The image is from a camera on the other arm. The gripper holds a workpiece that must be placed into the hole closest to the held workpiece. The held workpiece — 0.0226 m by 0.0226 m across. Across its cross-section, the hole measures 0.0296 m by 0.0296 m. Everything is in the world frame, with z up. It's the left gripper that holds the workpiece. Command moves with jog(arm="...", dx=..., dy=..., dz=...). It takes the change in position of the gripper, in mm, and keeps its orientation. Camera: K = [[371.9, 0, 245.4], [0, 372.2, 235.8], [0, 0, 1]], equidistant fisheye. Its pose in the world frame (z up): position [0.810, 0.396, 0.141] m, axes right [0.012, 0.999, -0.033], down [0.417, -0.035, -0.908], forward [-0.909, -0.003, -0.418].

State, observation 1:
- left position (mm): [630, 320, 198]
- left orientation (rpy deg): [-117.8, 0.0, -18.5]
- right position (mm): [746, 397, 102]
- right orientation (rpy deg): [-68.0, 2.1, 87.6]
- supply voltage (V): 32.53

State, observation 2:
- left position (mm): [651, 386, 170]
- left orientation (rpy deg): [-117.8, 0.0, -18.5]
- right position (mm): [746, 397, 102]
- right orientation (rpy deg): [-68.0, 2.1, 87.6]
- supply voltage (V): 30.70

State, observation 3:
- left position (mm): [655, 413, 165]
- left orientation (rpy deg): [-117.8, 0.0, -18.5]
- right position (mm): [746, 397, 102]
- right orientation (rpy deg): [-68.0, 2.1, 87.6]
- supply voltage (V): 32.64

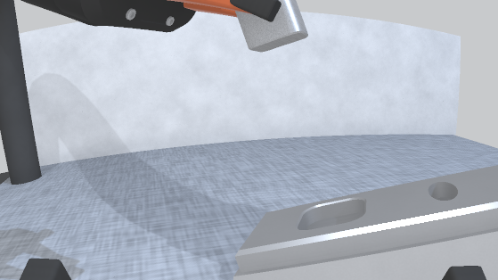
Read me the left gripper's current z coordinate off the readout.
165
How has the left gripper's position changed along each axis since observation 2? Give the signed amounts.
[4, 27, -5]
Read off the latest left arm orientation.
[-117.8, 0.0, -18.5]
